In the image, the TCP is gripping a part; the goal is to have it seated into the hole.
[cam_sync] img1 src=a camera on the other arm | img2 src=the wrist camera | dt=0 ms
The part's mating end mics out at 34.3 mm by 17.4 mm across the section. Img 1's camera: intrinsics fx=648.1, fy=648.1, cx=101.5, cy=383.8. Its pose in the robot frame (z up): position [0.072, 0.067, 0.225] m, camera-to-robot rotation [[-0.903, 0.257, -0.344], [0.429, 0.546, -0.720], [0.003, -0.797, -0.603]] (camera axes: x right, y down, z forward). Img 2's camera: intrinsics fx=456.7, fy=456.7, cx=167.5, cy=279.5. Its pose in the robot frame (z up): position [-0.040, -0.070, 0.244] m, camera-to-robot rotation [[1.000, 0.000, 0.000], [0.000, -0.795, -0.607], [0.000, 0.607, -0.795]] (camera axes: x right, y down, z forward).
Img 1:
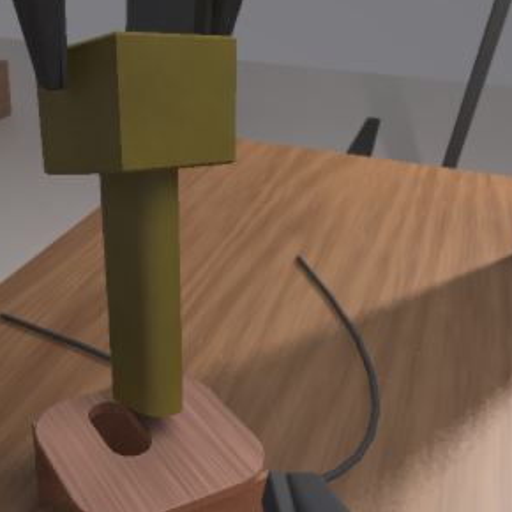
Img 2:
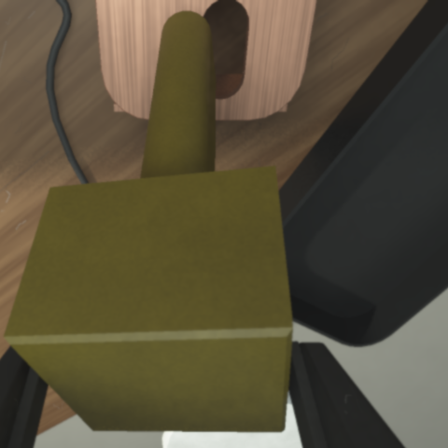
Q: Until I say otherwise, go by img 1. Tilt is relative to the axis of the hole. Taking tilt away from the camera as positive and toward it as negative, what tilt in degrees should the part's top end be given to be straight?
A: -17°

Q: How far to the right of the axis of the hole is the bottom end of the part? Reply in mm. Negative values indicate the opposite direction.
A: 11

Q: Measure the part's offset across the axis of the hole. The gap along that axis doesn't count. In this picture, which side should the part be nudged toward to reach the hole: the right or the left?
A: It should be nudged toward the left.

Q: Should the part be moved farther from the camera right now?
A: No

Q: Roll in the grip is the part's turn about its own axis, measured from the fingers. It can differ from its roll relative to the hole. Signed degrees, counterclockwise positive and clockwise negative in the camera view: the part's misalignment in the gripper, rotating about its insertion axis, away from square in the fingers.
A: 10°

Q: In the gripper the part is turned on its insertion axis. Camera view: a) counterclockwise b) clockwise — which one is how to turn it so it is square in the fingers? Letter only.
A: b

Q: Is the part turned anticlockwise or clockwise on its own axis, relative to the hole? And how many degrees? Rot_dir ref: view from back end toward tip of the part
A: 10 deg anticlockwise

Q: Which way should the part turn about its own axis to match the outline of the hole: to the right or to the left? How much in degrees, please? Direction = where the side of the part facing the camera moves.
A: 10 deg left

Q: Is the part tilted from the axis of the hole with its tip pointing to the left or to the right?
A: right

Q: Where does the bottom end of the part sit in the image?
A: (147, 402)

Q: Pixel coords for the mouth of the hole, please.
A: (119, 427)

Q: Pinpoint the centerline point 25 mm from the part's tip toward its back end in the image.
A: (144, 342)

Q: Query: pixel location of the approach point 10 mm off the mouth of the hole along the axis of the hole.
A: (119, 408)

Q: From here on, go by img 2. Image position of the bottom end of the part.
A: (189, 60)

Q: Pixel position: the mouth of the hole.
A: (223, 51)

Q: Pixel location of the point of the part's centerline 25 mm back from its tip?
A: (186, 100)

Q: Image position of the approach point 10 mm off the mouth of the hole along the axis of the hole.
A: (226, 57)

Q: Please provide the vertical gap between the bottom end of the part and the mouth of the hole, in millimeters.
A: 8

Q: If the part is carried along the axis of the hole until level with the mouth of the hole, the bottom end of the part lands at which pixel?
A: (188, 55)

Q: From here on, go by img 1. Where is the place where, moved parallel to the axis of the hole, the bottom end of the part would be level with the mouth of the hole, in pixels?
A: (146, 417)
